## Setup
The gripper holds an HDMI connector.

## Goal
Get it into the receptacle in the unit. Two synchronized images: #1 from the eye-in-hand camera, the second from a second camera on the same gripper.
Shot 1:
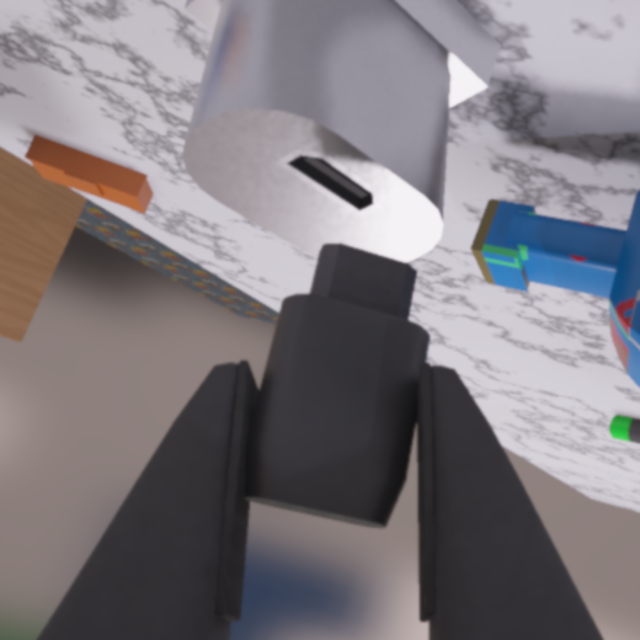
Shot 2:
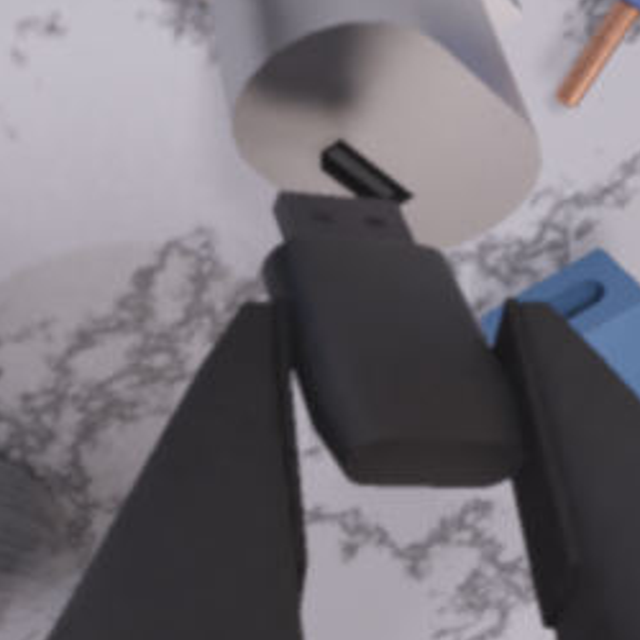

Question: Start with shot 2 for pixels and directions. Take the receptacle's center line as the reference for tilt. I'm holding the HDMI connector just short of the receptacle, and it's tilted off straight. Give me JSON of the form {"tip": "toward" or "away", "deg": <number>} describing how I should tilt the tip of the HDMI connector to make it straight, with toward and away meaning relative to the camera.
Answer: {"tip": "toward", "deg": 3}

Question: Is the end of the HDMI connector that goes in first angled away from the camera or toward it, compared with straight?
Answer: away

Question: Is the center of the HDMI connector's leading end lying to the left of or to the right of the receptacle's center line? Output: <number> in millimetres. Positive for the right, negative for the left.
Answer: -4.3

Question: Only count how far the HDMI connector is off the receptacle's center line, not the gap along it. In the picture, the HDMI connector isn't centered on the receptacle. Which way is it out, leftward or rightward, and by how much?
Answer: Leftward, 4.3 mm

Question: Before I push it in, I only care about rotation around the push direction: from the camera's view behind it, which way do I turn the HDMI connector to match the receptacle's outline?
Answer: Clockwise

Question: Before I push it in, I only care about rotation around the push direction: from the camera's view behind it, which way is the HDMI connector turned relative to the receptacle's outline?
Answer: Counterclockwise

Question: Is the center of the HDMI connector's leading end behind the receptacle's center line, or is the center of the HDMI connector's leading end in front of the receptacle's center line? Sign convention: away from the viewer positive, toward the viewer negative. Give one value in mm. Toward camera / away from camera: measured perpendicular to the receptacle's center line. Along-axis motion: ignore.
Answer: -6.0

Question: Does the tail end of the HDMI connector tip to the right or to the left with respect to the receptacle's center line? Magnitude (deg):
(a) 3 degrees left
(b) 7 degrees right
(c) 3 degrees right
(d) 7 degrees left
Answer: b

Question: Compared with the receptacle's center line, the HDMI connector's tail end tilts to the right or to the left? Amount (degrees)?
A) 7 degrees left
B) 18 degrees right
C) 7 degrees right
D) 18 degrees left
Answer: C

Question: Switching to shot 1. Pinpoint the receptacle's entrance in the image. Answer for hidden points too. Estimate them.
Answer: [336, 182]

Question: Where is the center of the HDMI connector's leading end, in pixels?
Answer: [370, 257]

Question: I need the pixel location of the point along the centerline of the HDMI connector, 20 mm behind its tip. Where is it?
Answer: [341, 393]

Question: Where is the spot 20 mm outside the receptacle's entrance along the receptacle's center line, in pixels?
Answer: [318, 308]

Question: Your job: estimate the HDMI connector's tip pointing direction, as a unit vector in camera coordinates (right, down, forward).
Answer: [0.17, -0.90, 0.39]

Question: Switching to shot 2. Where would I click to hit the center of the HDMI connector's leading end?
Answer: [331, 209]

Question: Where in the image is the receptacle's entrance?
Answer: [362, 178]

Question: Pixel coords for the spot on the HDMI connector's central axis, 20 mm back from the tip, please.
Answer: [385, 341]

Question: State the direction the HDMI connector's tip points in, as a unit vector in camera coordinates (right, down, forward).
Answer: [-0.17, -0.65, 0.74]

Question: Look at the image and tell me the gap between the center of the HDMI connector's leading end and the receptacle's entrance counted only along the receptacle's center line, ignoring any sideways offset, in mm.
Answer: 9.1

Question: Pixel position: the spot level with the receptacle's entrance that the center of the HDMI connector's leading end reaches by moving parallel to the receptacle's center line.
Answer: [317, 152]

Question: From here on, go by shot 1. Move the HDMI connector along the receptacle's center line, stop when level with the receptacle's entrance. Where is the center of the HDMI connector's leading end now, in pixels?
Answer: [376, 204]

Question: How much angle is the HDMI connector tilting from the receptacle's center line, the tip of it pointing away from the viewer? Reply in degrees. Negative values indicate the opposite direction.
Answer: -5

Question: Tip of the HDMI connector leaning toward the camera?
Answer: Yes

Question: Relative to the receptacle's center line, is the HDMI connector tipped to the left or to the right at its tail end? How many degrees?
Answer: 5 degrees left

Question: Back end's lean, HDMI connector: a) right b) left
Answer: b
